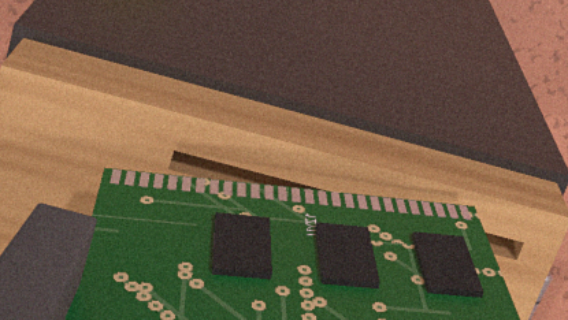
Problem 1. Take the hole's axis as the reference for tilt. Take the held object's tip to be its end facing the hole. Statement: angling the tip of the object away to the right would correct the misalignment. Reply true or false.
true

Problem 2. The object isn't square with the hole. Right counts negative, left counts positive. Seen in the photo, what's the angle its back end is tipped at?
-5°

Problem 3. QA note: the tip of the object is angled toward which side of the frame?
Left

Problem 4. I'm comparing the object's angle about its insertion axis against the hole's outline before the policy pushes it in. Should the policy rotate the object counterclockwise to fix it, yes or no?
No.

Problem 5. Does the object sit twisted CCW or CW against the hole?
It sits twisted 7° CCW.

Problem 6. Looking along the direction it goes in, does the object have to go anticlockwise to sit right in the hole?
No

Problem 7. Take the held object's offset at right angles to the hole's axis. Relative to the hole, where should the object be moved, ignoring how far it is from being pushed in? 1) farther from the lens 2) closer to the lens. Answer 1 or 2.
1

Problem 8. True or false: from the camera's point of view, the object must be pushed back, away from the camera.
True

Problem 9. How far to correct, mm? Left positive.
-8.5 mm
